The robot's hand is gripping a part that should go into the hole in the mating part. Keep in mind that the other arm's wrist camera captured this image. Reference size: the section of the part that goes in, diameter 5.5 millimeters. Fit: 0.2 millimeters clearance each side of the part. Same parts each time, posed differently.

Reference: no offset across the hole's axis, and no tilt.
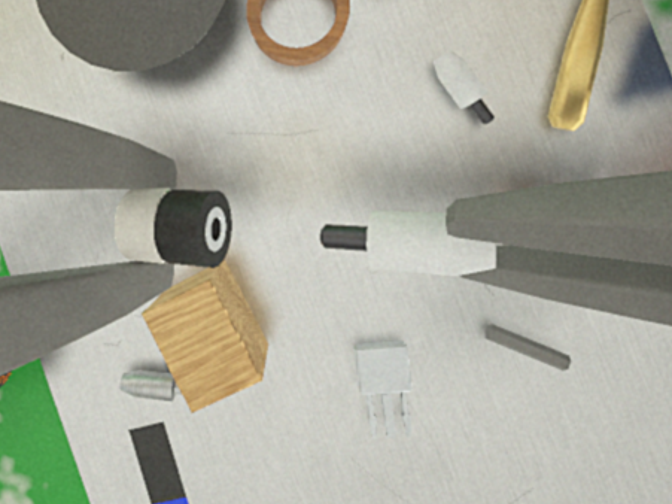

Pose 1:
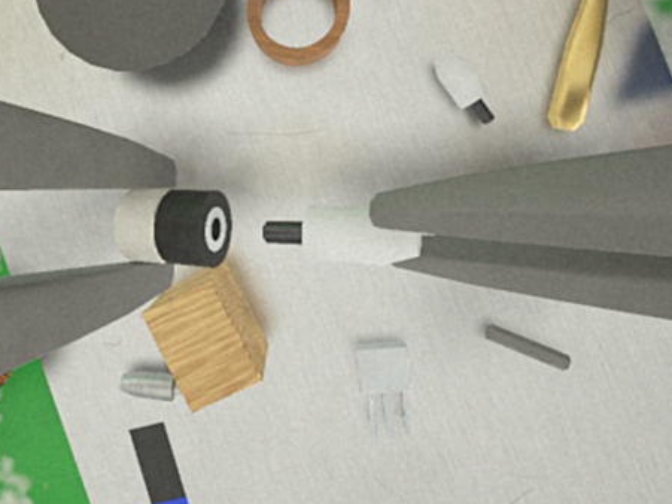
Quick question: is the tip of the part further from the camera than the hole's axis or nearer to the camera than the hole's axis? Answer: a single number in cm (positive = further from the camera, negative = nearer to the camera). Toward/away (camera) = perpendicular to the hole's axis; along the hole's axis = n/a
0.2
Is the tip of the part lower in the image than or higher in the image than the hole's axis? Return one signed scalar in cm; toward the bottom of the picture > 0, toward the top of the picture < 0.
0.0
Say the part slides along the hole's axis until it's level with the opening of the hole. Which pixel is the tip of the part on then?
[219, 229]

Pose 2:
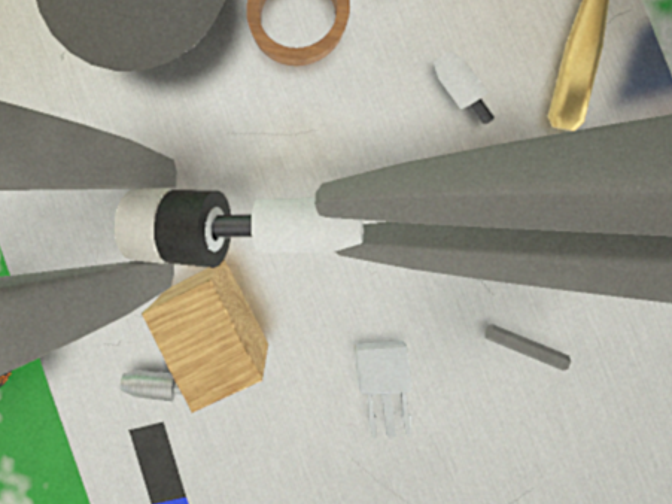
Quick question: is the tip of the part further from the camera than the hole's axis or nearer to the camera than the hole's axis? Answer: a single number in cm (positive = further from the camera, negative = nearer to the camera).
-0.2
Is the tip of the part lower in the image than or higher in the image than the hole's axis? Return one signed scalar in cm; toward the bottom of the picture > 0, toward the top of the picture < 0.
-0.1
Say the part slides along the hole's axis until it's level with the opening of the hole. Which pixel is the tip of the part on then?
[213, 226]

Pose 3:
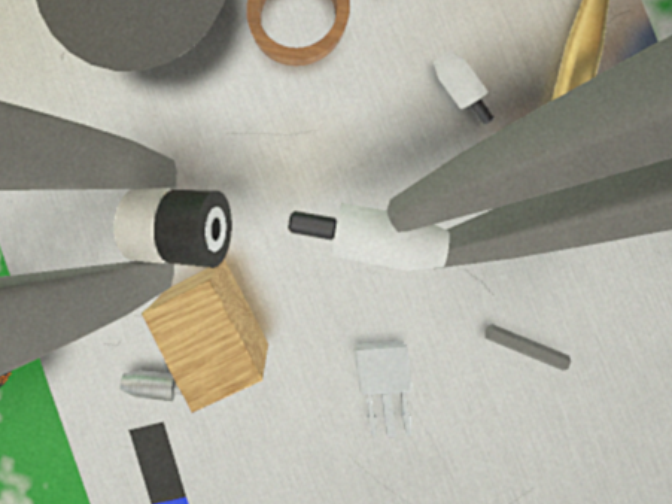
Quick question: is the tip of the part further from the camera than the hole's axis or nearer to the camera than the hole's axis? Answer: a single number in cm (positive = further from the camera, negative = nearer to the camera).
0.3
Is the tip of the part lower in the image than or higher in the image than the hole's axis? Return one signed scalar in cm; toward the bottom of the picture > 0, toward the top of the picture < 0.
-0.3
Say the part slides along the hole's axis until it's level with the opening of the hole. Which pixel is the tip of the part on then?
[221, 217]

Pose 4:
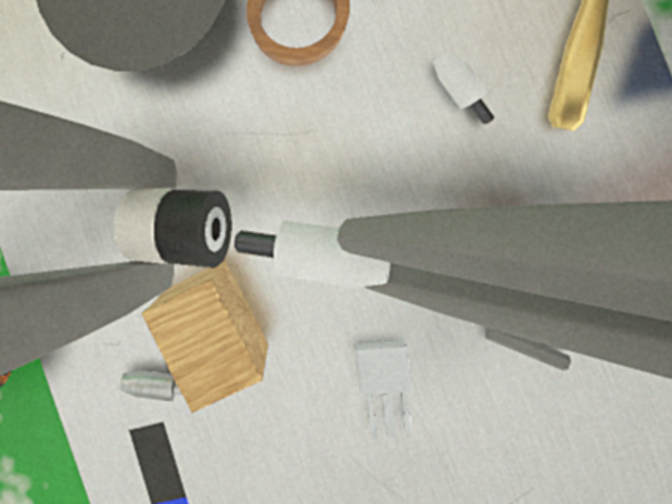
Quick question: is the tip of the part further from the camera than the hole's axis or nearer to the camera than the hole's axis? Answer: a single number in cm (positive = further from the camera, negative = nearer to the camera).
-0.2
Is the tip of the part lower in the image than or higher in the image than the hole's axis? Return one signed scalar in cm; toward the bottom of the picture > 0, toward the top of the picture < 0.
0.2
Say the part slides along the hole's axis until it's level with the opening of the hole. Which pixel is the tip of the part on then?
[211, 239]

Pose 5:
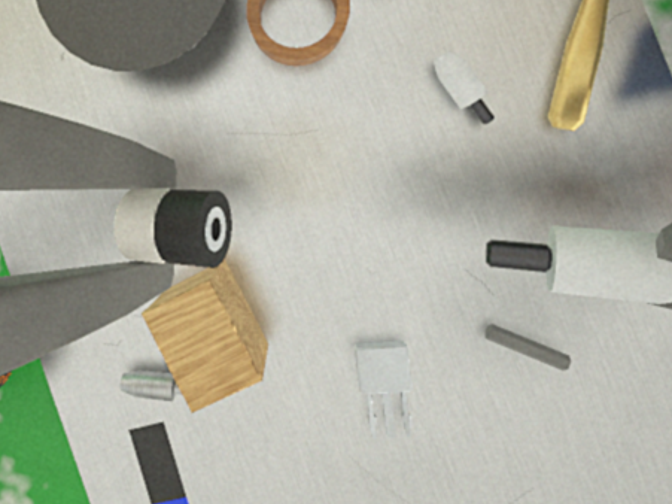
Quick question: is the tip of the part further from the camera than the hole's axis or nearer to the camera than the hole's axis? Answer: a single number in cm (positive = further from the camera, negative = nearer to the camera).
0.1
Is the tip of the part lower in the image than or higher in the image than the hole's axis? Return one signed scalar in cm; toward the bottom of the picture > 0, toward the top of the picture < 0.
0.1
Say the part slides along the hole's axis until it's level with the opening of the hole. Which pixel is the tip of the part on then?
[217, 234]

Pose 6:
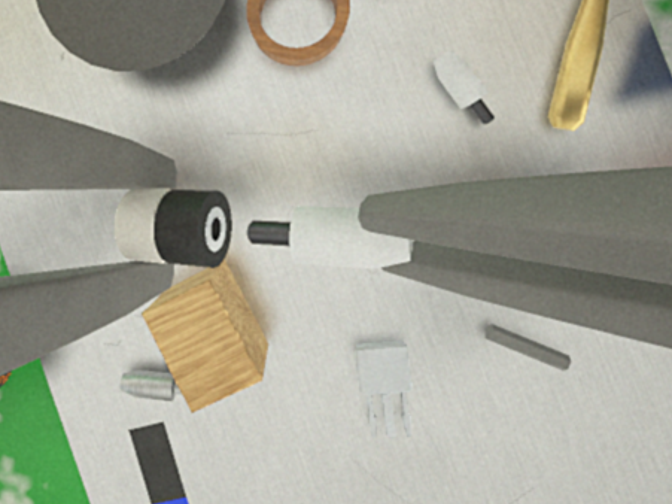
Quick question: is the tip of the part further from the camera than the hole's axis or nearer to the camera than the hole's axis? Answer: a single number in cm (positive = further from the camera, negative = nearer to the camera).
-0.5
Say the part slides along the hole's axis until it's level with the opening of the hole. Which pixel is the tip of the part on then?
[205, 229]

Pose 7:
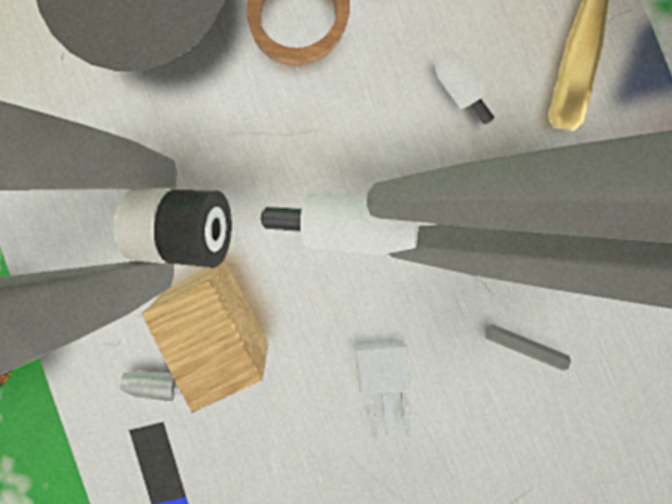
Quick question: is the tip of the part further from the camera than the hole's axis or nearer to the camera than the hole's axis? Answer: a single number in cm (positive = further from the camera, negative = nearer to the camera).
0.2
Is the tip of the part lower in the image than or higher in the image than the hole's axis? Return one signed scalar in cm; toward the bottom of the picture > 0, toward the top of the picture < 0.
-0.3
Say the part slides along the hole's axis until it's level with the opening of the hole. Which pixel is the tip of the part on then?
[220, 215]
